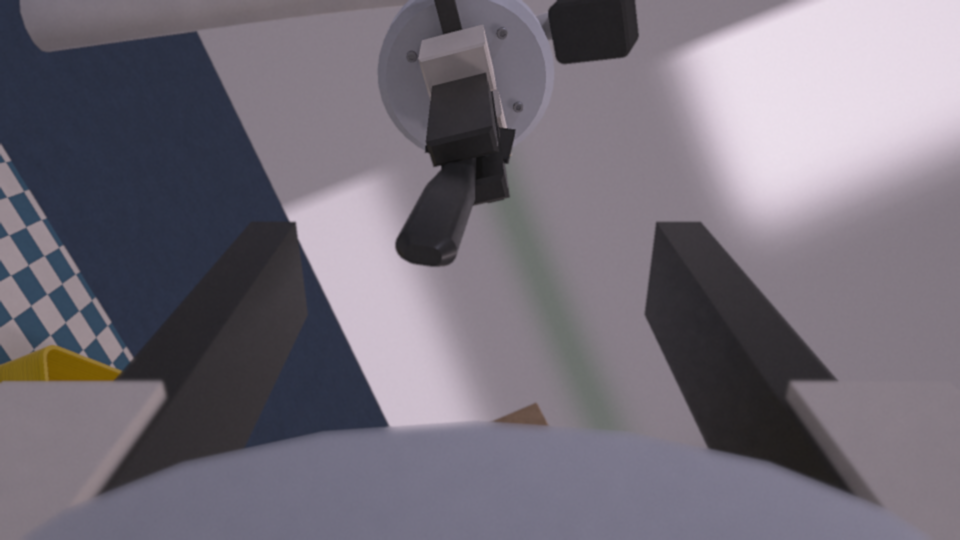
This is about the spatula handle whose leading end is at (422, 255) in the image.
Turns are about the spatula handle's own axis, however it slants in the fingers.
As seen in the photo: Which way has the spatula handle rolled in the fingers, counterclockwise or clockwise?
Clockwise
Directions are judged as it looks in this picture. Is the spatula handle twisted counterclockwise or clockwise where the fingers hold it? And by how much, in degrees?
Clockwise, 19°
